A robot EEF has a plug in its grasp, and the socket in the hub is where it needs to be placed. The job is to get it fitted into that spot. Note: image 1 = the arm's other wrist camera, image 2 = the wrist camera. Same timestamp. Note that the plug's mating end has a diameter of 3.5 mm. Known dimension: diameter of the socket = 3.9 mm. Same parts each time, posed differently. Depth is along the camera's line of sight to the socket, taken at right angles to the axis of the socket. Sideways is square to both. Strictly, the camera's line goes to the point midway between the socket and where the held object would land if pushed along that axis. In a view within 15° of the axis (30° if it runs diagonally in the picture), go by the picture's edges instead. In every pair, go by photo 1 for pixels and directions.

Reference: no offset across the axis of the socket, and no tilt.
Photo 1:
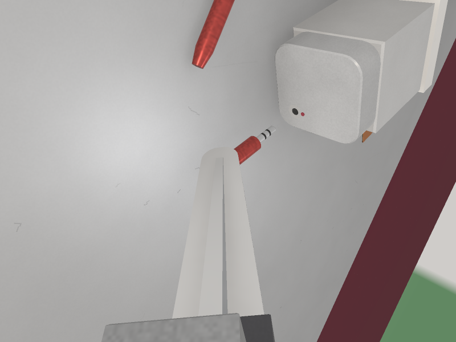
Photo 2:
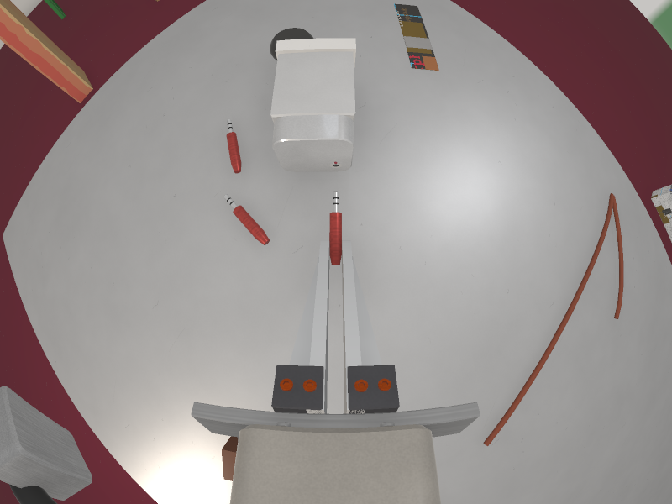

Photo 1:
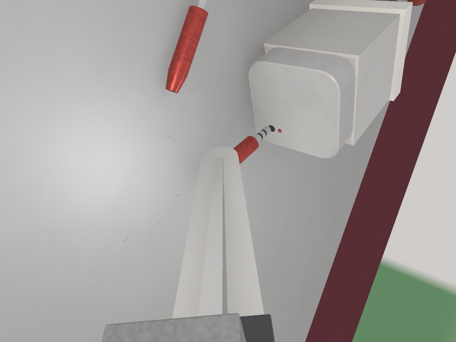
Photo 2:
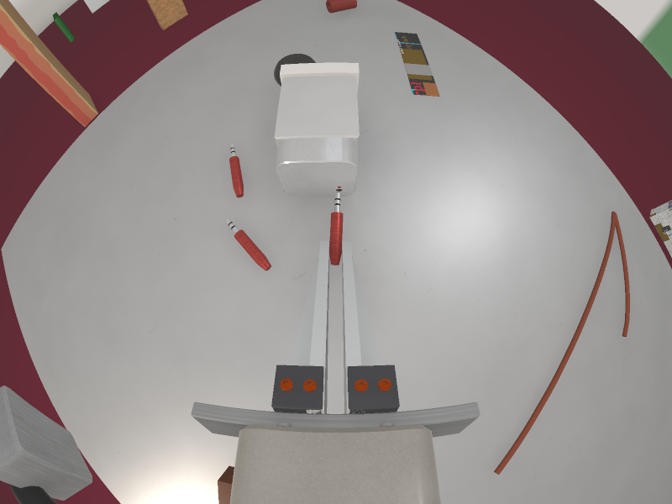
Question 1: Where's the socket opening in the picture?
[271, 128]
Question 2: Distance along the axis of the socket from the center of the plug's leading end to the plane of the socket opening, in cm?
0.17 cm

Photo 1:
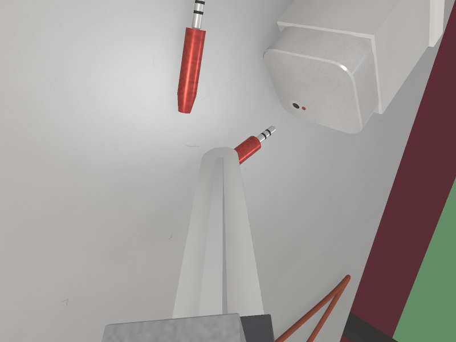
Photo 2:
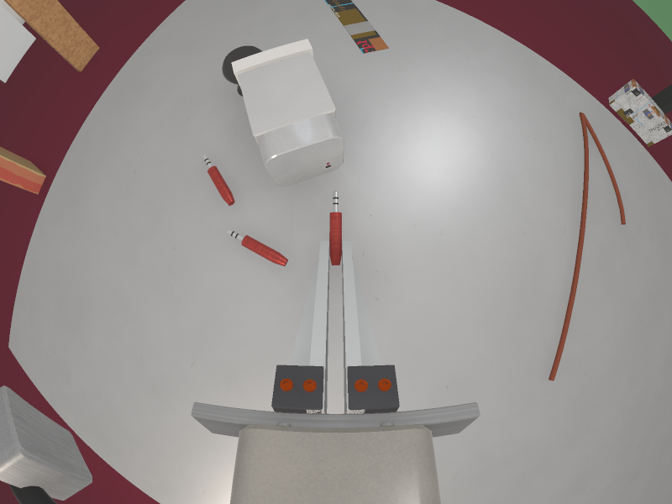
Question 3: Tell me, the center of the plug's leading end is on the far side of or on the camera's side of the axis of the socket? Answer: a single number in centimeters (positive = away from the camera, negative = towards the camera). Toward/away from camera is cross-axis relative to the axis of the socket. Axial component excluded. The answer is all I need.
0.04
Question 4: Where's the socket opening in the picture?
[296, 105]
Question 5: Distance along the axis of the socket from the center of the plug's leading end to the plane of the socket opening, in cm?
1.69 cm

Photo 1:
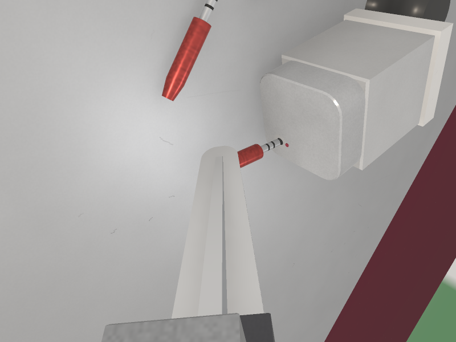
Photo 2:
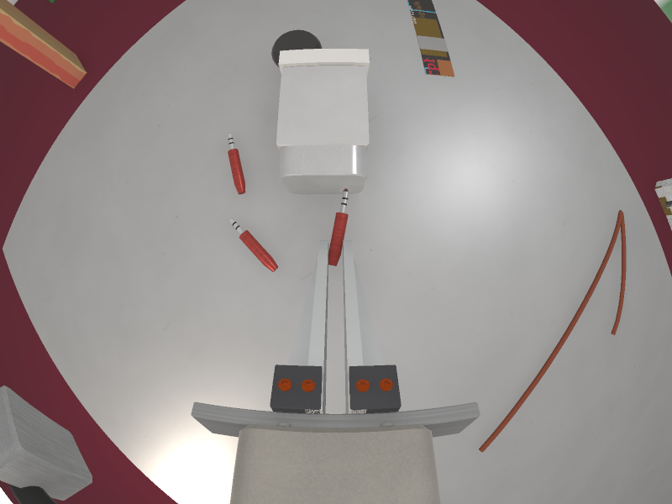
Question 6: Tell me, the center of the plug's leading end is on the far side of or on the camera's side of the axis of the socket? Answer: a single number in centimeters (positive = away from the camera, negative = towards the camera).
0.10
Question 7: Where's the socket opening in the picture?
[280, 141]
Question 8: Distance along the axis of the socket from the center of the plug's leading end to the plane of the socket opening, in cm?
0.04 cm
